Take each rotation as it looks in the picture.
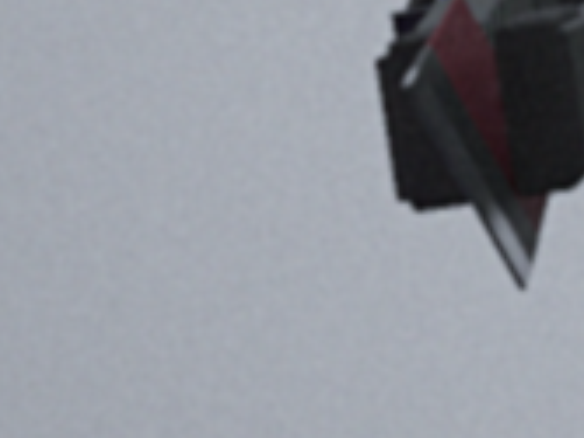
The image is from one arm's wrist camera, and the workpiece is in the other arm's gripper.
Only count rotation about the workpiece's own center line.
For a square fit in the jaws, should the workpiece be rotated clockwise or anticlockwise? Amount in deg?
Clockwise, 14.9°
